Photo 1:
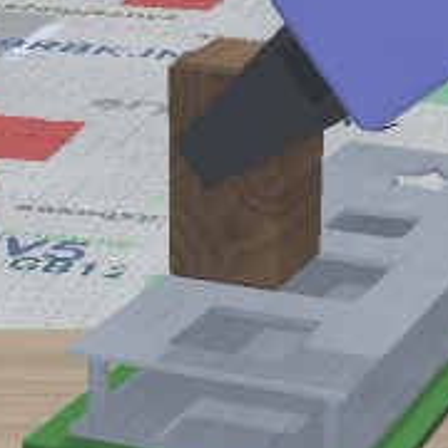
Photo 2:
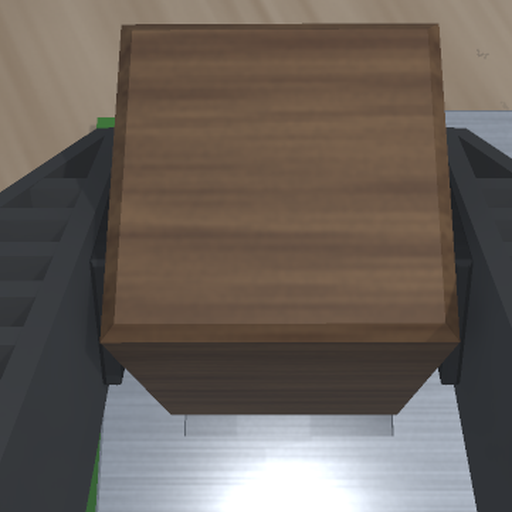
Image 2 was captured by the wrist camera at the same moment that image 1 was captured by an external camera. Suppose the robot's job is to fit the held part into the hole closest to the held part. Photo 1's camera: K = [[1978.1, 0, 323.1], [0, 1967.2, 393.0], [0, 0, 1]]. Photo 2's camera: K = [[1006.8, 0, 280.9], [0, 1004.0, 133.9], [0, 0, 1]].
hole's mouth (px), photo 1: [245, 332]
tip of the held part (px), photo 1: [245, 267]
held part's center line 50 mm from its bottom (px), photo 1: [248, 61]
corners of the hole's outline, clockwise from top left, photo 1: [166, 343], [214, 305], [322, 322], [280, 362]
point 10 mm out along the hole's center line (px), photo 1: [246, 294]
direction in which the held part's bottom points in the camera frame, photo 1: [-0.03, 0.92, 0.40]
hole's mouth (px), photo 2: [288, 331]
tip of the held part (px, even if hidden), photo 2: [283, 305]
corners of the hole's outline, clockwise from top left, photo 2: [191, 234], [385, 234], [393, 436], [184, 436]
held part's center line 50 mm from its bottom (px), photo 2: [279, 174]
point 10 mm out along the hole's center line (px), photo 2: [288, 317]
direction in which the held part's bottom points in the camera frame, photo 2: [0.01, 0.37, 0.93]
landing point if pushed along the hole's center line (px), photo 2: [284, 330]
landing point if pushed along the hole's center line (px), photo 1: [244, 333]
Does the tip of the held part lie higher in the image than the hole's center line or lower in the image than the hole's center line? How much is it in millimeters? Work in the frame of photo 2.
higher, 0.1 mm
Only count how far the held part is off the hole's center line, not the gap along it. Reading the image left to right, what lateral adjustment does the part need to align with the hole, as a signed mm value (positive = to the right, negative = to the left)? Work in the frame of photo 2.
+0.7 mm
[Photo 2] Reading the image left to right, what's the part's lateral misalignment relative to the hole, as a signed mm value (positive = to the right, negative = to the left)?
-0.7 mm
